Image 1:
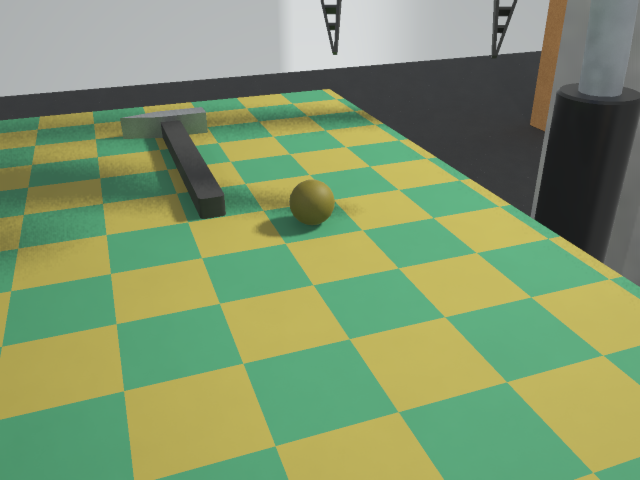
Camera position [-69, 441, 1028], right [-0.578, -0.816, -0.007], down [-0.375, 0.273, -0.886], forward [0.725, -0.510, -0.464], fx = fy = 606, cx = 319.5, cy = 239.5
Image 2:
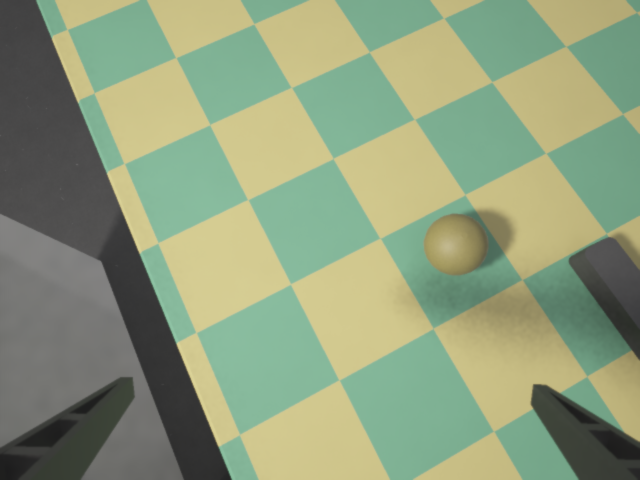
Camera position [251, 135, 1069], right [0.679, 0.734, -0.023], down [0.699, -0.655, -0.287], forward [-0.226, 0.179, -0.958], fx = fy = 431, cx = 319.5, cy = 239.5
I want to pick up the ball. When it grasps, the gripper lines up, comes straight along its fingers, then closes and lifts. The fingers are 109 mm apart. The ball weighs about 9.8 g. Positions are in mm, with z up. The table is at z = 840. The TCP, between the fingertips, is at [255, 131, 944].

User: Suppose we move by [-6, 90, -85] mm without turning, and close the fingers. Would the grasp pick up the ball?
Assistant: Yes.

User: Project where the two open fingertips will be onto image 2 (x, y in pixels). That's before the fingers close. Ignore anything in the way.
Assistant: [344, 244] and [562, 246]

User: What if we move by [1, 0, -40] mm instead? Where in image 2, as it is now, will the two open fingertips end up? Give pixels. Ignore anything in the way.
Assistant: [182, 384] and [483, 389]

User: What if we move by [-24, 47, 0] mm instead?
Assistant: [210, 218] and [567, 220]

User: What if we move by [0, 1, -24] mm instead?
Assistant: [168, 381] and [500, 387]

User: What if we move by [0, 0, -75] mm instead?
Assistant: [207, 380] and [455, 384]

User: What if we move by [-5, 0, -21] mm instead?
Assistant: [152, 373] and [491, 379]

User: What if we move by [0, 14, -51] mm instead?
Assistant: [218, 356] and [496, 361]

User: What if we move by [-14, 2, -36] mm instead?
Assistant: [159, 350] and [459, 355]

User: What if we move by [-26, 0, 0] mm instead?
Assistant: [81, 317] and [459, 322]
